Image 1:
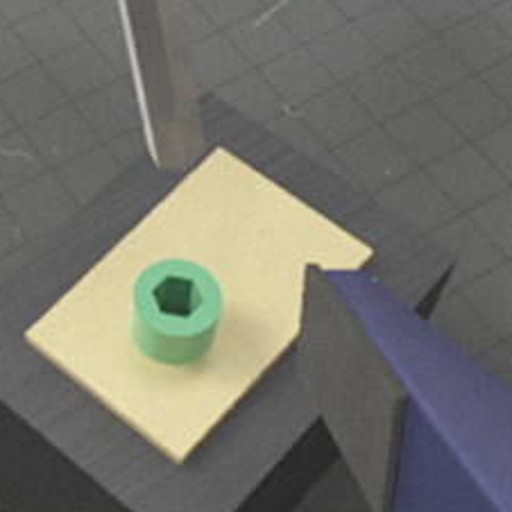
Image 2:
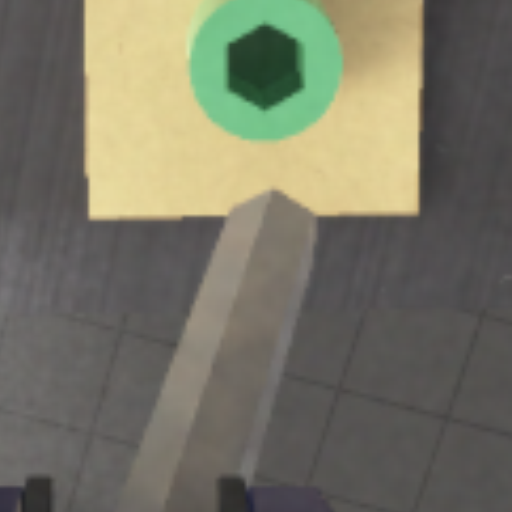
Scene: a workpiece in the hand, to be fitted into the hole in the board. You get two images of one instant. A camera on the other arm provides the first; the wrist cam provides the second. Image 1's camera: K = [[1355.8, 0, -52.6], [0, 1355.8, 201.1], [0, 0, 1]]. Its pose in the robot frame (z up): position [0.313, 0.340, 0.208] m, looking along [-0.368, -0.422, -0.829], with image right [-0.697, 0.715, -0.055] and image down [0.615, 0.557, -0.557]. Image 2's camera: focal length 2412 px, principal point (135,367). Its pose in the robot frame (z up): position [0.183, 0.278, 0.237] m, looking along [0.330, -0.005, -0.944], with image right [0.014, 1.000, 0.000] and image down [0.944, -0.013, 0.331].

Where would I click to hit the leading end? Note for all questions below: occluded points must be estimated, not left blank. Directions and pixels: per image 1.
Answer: (177,151)

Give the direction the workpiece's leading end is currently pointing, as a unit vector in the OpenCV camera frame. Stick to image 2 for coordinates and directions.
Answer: [0.17, -0.42, 0.89]

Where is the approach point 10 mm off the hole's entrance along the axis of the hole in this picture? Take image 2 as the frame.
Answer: (271,93)

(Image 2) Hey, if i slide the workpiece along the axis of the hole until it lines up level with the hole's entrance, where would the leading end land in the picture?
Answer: (249,107)

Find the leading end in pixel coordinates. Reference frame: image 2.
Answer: (273,230)

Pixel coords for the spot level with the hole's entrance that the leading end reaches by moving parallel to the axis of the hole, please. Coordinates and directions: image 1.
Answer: (154,306)

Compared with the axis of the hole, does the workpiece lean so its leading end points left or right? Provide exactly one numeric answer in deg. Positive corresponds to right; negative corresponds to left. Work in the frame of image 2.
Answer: 10

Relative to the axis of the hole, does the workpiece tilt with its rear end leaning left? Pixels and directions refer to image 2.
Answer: Yes

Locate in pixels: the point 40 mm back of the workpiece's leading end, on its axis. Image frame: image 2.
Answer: (186,494)

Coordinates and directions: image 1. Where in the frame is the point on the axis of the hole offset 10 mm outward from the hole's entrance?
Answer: (183,260)

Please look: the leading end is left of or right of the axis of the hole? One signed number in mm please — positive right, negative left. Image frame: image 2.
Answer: -1.3

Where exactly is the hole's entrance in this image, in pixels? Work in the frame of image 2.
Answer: (265,67)

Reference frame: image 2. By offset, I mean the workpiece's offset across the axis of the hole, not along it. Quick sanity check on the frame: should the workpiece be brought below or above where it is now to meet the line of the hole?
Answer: Above

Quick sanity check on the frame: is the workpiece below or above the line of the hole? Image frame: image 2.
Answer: Below

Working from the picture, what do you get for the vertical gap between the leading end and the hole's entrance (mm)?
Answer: 37.9 mm

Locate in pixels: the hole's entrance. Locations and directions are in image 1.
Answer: (177,296)

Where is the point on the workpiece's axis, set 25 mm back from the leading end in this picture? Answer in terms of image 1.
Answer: (151,8)

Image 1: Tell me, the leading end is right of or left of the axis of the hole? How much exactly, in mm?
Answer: Left, 3.0 mm
